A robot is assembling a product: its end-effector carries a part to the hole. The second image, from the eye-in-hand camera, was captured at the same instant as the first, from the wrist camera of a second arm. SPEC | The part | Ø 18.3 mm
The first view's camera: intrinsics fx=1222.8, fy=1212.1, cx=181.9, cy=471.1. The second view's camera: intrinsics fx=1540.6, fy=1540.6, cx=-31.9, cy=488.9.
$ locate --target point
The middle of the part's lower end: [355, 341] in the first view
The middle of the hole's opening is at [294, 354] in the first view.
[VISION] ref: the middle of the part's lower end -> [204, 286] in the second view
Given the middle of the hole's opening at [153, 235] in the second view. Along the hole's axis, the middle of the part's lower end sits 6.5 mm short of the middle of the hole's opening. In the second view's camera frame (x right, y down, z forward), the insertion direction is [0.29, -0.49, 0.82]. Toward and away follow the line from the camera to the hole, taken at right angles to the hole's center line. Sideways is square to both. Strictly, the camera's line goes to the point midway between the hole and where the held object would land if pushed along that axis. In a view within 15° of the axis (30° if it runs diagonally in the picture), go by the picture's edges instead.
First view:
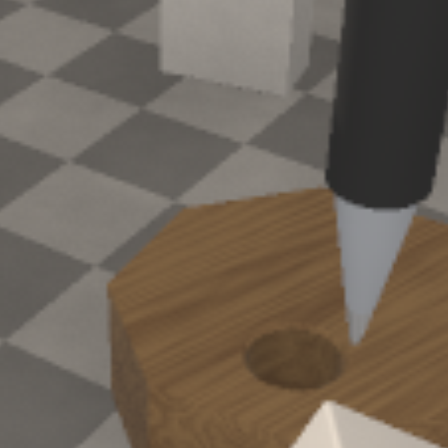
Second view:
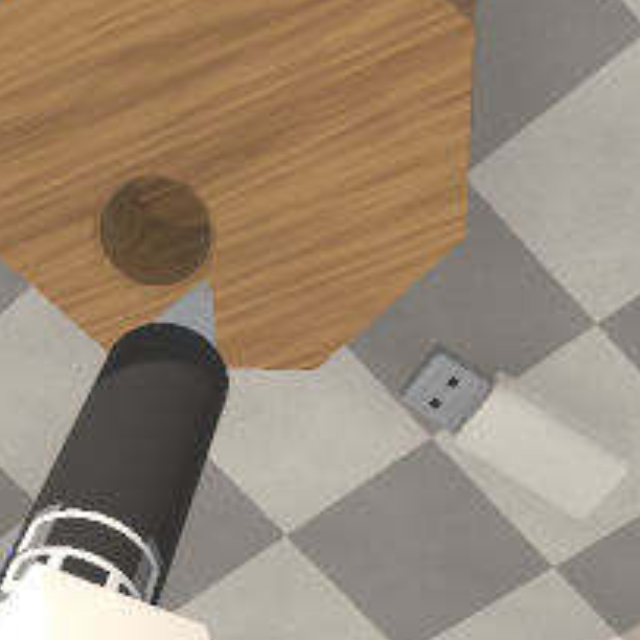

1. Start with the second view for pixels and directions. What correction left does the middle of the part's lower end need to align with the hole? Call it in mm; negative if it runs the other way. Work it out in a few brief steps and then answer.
Leading end at [204, 286], hole at [153, 235]
Gap along the axis ≈ 6.5 mm
Pushed straight in, it lands at [211, 271]
Its miss has a component of 67.5 px right
Scale that way ≈ 5.96 px/mm
Offset = 67.5 / 5.96 = 11.3 mm
Final answer: 11.3

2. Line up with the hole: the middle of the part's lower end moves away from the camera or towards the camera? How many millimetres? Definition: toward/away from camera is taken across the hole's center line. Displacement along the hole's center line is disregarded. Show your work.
The second view: leading end at [204, 286], hole at [153, 235]
The first view: leading end at [355, 341], hole at [294, 354]
Let g be the gap along the axis, d the offset away from the second view's camera, and s the offset to the right in the second view
s ≈ 11.3 mm
In the second view it looks 3.3 mm out along the axis: 0.39 g + 0.92 d - 0.05 s = 3.3
In the first view it looks 3.5 mm out along the axis: 0.77 g - 0.64 d - 0.04 s = 3.5
Solving: g = 6.4 mm, d = 1.5 mm
Final answer: towards, 1.5 mm

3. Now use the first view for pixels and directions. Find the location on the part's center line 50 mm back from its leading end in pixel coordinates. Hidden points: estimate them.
[390, 104]

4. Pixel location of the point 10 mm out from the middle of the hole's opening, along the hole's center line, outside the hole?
[298, 315]

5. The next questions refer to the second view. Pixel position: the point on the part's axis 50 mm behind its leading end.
[147, 424]

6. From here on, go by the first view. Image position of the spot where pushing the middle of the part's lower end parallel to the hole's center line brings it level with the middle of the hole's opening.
[351, 367]
